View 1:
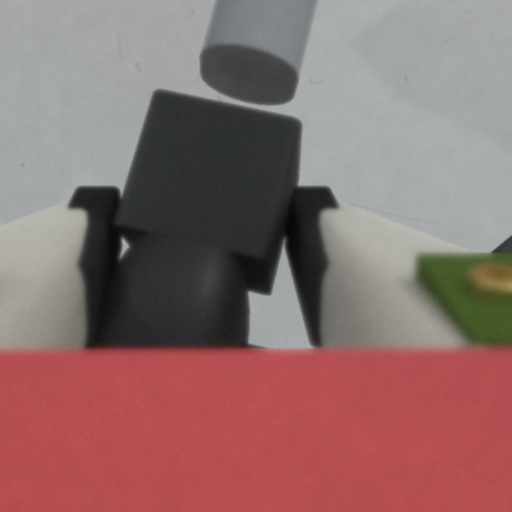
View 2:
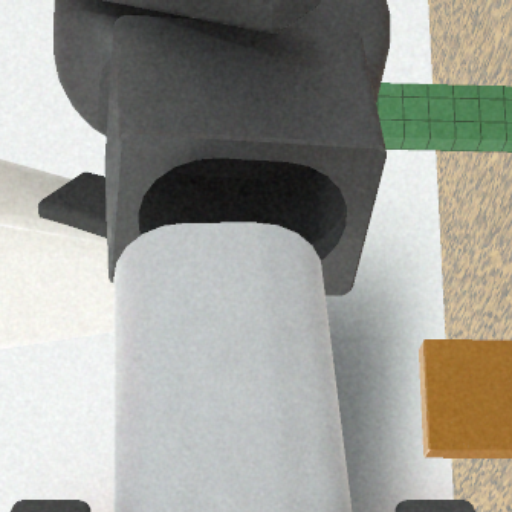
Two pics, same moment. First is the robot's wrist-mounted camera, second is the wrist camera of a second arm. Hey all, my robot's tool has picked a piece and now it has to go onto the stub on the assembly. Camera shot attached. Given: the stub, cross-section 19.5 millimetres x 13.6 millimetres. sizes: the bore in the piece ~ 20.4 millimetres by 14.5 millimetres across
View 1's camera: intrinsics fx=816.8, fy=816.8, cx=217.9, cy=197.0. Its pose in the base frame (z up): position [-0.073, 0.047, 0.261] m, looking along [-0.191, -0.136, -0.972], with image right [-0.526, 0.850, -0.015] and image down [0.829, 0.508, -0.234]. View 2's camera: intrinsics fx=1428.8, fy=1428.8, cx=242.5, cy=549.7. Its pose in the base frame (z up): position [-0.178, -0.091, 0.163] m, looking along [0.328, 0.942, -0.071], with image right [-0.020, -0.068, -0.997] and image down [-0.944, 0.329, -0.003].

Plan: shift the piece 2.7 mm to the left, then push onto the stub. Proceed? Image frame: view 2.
Not yet. Turn the piece 5° clockwise, as seen from its rear end. Then make that move, and slide it straight on.

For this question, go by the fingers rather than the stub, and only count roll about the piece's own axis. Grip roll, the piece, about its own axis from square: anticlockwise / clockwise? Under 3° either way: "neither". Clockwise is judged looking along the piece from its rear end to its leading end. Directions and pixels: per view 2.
anticlockwise

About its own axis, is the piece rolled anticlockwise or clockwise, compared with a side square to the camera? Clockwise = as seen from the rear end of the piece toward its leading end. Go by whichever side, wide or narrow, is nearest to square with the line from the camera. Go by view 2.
anticlockwise
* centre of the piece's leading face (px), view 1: (232, 138)
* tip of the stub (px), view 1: (248, 76)
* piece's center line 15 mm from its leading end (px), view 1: (204, 241)
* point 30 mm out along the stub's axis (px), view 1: (192, 288)
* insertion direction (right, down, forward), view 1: [0.25, -0.94, 0.24]
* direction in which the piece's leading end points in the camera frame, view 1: [0.25, -0.93, 0.26]
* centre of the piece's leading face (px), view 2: (243, 220)
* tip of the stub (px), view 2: (218, 279)
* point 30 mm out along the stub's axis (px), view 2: (206, 84)
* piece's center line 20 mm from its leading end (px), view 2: (228, 93)
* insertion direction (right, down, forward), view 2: [0.05, 0.80, -0.59]
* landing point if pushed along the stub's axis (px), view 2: (247, 278)
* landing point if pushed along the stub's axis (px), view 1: (246, 84)

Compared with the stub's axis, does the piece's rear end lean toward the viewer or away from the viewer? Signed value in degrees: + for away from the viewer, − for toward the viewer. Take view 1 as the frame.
-1
